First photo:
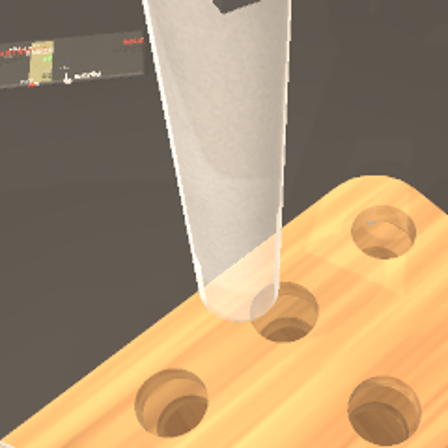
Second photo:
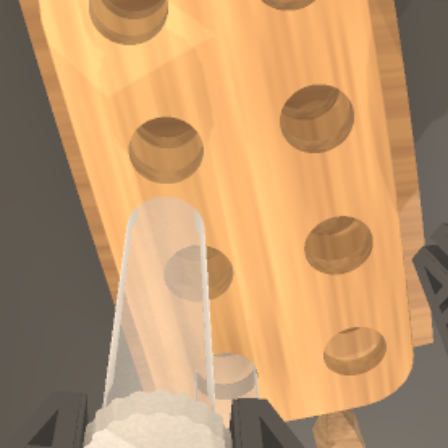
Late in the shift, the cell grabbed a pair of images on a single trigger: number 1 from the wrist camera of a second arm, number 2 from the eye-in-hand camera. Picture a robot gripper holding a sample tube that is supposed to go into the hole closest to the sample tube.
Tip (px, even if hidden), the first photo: (239, 289)
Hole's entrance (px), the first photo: (284, 311)
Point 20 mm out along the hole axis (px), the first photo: (279, 273)
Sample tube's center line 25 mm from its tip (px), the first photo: (234, 220)
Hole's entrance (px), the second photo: (166, 151)
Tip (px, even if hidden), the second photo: (165, 230)
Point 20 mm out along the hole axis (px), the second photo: (164, 187)
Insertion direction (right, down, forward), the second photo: [0.03, -0.34, 0.94]
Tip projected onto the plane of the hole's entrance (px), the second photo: (167, 188)
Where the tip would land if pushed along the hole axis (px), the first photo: (249, 329)

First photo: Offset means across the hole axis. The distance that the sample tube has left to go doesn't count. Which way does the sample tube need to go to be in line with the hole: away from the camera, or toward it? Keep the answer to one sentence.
It needs to go away from the camera.

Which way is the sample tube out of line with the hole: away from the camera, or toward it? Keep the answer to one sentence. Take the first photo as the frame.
It is out of line toward the camera.

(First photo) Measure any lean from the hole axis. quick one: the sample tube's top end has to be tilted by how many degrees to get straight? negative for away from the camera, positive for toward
+2°

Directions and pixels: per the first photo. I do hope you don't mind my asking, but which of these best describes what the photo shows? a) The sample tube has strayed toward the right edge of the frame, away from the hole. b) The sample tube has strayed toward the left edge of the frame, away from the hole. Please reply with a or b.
b

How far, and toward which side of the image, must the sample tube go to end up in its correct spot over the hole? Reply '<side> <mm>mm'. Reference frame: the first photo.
right 10.6mm

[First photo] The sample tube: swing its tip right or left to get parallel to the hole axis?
Right

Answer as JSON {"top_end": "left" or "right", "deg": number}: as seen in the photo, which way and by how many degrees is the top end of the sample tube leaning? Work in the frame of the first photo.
{"top_end": "right", "deg": 6}
